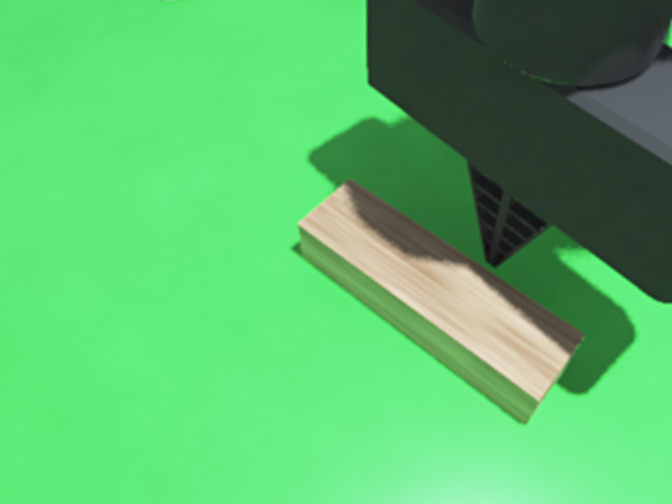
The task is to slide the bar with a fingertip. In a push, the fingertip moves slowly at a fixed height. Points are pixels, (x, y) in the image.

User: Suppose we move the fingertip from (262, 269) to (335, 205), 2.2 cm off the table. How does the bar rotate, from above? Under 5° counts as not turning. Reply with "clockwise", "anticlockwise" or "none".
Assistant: clockwise
